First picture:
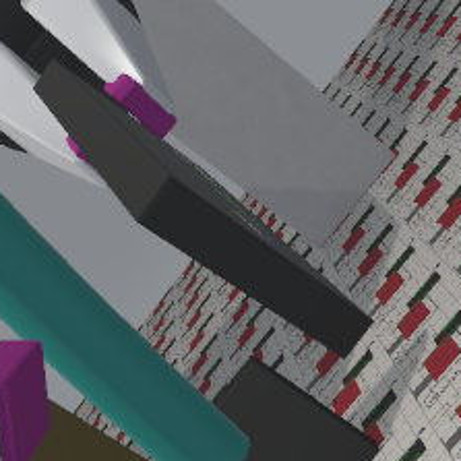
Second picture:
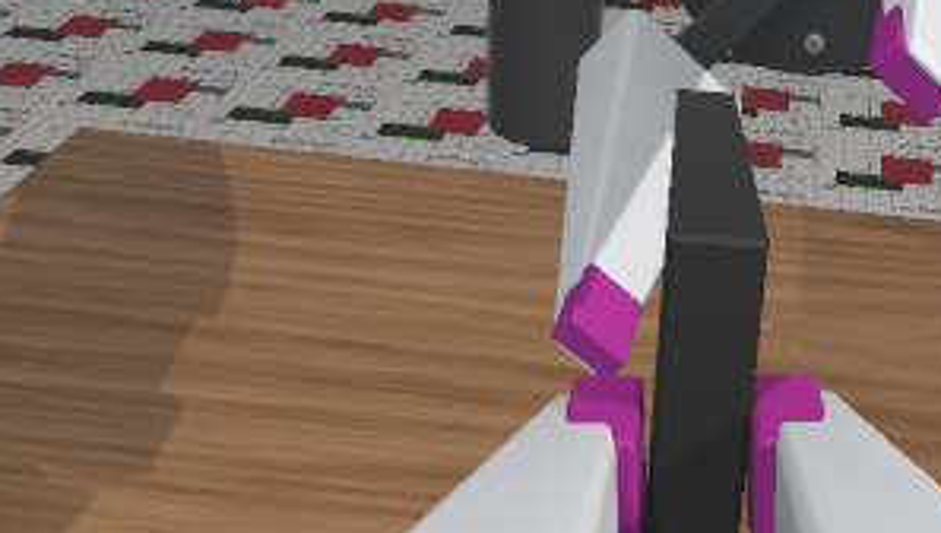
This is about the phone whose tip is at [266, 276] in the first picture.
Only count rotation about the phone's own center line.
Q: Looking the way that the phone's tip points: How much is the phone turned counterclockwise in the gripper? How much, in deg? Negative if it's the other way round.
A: -5
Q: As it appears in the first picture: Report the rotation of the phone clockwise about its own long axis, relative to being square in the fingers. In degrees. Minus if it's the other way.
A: -5
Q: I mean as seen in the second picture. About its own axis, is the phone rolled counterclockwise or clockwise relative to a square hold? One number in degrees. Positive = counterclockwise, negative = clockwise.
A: -5
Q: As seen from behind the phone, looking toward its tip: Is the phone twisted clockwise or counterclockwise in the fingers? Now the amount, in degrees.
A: Clockwise, 5°
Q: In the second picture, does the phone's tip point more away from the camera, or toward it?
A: Away
